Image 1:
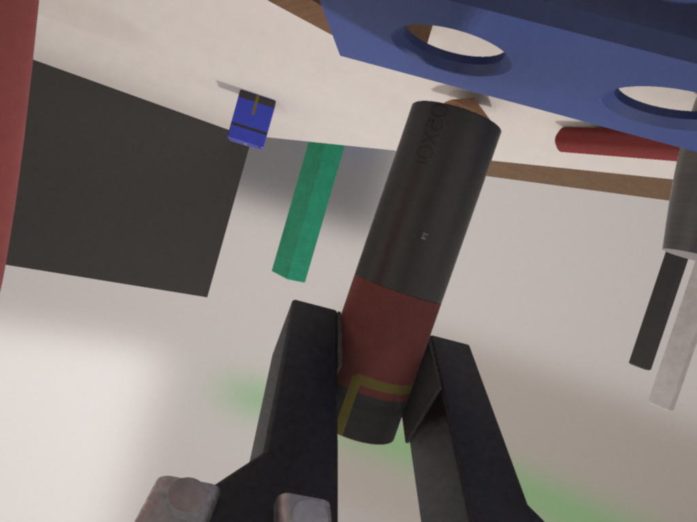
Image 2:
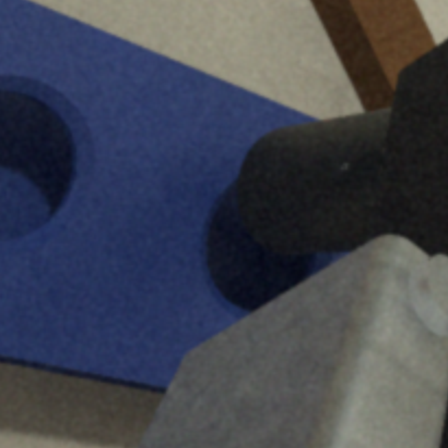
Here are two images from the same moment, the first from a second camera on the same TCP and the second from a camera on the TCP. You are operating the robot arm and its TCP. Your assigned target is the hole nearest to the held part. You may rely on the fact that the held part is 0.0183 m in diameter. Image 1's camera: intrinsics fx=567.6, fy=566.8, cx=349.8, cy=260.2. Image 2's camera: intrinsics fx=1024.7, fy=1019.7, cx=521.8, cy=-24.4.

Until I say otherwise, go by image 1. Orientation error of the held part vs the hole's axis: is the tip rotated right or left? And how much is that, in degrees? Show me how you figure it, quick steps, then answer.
Tip at (456, 117)
50 mm back along its center line: (374, 355)
If it were straight, that would be at (383, 357)
The difference has a component of 9.3 px left
At about 4.97 px/mm, that's 9.3 / 4.97 = 1.9 mm
Its rear end leans asin(1.9 / 50) = 2° that way, so its tip points right
=> 2° right
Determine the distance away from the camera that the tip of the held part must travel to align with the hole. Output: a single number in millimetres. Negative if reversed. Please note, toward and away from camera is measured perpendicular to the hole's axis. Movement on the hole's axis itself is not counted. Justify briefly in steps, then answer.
Image 1: tip at (456, 117), hole at (450, 52)
Image 2: tip at (290, 189), hole at (270, 245)
Let g be the gap along the axis, d the offset away from image 1's camera, and s the offset to the right in image 1
s ≈ 4.7 mm
In image 1 it looks 11.2 mm out along the axis: 0.95 g + 0.31 d - 0.01 s = 11.2
In image 2 it looks -7.6 mm across the axis (down is positive): -0.95 d - 0.33 s = -7.6
Solving: g = 9.8 mm, d = 6.4 mm
=> -6.4
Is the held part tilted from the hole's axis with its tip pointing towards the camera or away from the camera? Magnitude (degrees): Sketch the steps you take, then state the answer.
Tip at (456, 117)
50 mm back along its center line: (374, 355)
If it were straight, that would be at (383, 357)
The difference has a component of 0.6 px towards the camera
At about 1.05 px/mm, that's 0.6 / 1.05 = 0.6 mm
Its rear end leans asin(0.6 / 50) = 1° that way, so its tip points away from the camera
=> 1° away
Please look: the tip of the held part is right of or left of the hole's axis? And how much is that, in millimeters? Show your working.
Tip at (456, 117), hole at (450, 52)
Gap along the axis ≈ 9.7 mm
Pushed straight in, it lands at (471, 69)
Its miss has a component of 24.8 px right
Scale that way ≈ 5.28 px/mm
Offset = 24.8 / 5.28 = 4.7 mm
=> 4.7 mm right
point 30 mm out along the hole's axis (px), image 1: (403, 208)
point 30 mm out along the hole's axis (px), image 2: (394, 234)
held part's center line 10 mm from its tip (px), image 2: (332, 185)
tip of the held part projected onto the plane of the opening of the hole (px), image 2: (255, 195)
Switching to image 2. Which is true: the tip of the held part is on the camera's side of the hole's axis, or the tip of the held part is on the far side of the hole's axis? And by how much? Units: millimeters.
2.0 mm to the camera's side
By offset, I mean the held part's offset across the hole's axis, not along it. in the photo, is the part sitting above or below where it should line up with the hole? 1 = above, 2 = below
1
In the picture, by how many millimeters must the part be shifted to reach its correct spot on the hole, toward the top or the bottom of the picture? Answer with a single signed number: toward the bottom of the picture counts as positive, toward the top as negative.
+7.7 mm
